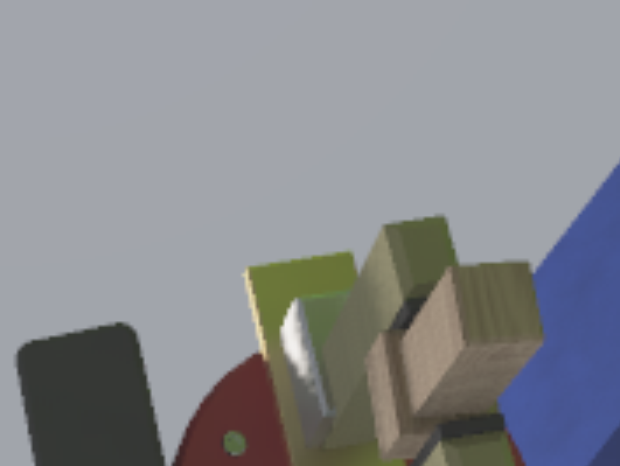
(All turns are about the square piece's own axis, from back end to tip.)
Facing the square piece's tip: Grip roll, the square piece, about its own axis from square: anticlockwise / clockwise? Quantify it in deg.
5° clockwise

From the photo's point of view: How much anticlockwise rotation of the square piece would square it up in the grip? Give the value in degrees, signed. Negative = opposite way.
+5

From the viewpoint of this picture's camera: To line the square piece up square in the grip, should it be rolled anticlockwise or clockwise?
Anticlockwise

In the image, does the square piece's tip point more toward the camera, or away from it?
Toward
